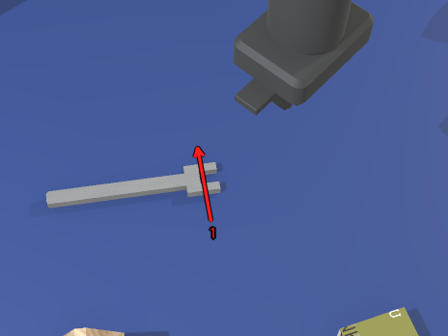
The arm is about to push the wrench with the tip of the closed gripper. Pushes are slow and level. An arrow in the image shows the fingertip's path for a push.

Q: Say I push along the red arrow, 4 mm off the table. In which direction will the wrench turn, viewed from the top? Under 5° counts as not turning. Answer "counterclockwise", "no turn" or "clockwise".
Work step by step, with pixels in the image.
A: The push goes from (210, 220) to (197, 148).
In the image, it goes mostly up.
The center of mass is at (141, 187).
The push's line passes right of the center of mass.
Pushing up, right of the center of mass, turns it counterclockwise.
Answer: counterclockwise
